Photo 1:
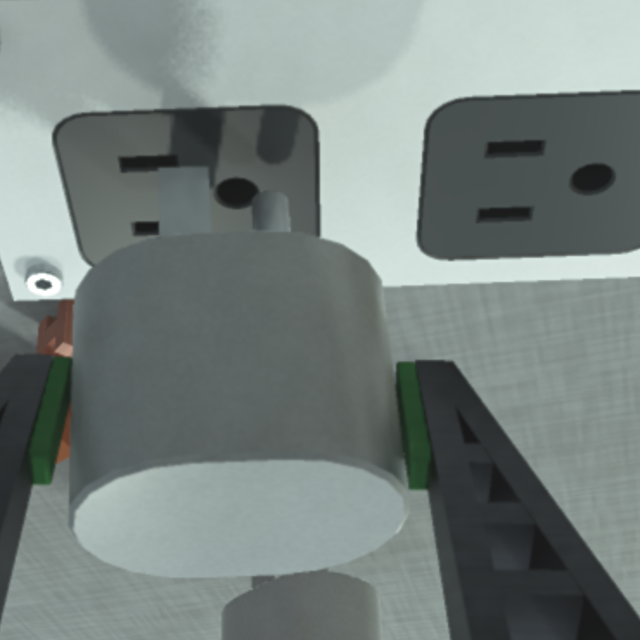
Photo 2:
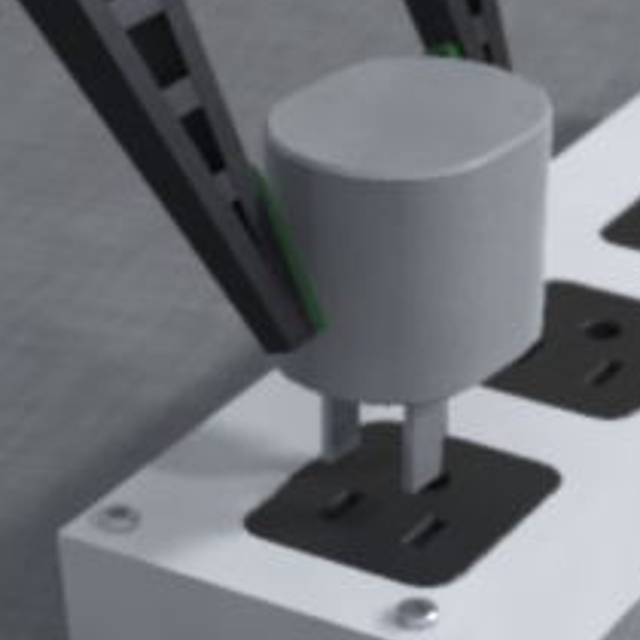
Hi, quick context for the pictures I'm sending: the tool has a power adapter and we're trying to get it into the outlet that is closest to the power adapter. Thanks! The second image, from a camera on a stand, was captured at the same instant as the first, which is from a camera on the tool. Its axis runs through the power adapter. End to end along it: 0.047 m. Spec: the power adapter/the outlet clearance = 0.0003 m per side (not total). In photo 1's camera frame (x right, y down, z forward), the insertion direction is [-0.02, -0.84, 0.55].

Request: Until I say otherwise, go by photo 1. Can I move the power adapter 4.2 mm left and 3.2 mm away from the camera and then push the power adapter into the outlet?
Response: Not yet. Swing the power adapter's back end 2 degrees left, pivoting on its leading end. Twist it 3 degrees counterclockwise, as seen from its back end. Then make that move, and push it straight in.
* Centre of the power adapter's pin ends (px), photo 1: (224, 200)
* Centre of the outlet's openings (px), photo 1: (192, 195)
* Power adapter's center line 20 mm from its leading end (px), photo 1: (230, 326)
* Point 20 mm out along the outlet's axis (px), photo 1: (190, 314)
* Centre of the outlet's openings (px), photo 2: (404, 499)
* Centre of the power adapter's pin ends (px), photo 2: (403, 453)
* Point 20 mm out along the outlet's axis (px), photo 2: (400, 362)
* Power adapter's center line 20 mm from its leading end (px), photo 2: (406, 314)
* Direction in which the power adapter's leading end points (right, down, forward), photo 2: [-0.07, 0.83, 0.55]
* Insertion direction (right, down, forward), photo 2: [-0.03, 0.82, 0.57]
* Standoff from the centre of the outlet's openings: 3.7 mm
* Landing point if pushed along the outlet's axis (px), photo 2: (404, 478)
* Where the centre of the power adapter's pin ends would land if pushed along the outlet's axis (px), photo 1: (224, 179)

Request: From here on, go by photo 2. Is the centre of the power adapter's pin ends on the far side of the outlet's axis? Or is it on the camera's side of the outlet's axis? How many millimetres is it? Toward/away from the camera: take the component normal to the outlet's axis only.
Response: 5.3 mm to the far side
